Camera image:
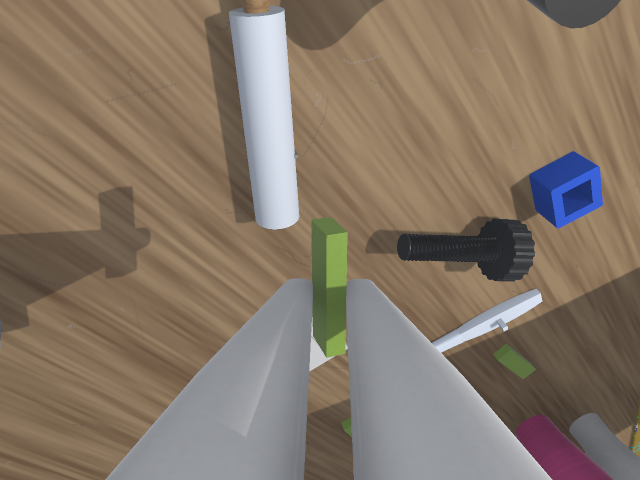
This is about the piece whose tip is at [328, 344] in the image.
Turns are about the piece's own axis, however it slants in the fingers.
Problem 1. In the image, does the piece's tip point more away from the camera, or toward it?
away

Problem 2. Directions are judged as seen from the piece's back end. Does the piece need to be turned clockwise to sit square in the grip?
yes

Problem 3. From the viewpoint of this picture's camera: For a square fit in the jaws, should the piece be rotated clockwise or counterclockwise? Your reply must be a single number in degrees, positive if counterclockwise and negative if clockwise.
-21

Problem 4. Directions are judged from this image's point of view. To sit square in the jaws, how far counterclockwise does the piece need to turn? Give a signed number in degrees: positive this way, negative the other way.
-21

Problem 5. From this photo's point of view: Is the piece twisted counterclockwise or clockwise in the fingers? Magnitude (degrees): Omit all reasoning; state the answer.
counterclockwise, 21°
